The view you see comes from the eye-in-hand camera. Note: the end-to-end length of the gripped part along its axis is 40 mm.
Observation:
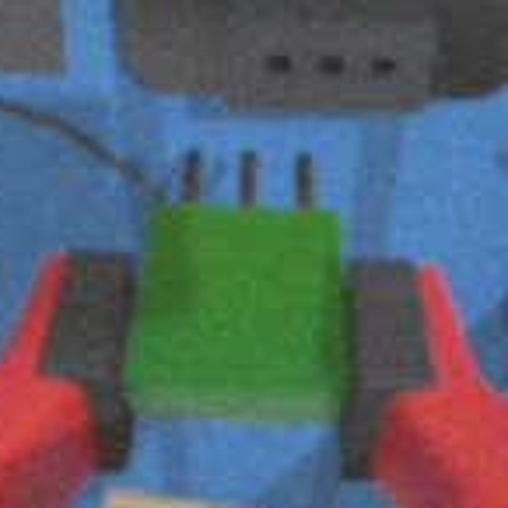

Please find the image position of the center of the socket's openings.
(330, 68)

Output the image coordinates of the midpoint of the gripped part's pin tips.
(248, 156)

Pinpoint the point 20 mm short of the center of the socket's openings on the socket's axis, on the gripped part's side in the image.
(341, 144)

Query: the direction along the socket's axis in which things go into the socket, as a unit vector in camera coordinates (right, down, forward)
[0.04, -0.58, 0.82]

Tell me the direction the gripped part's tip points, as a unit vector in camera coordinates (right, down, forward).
[0.06, -0.72, 0.69]

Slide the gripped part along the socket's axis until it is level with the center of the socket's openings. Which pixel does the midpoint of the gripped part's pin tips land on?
(249, 113)

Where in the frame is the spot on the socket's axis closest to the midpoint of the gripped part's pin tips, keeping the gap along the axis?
(336, 109)

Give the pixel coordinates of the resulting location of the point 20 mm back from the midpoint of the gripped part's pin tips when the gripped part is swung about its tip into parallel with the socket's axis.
(246, 250)

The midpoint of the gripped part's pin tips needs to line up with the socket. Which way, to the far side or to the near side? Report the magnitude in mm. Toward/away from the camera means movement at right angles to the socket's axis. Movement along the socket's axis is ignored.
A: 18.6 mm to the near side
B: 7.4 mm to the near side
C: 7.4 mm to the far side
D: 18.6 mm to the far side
B

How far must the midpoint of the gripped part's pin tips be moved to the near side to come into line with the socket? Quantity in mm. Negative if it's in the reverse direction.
7.4

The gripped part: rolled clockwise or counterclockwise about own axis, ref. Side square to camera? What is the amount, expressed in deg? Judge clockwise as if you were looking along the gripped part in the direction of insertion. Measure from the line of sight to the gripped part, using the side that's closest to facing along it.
Counterclockwise, 2 degrees

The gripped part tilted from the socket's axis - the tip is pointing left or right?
Right

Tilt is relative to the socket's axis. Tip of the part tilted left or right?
Right

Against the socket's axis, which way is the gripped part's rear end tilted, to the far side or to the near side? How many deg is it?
Far side, 11 degrees
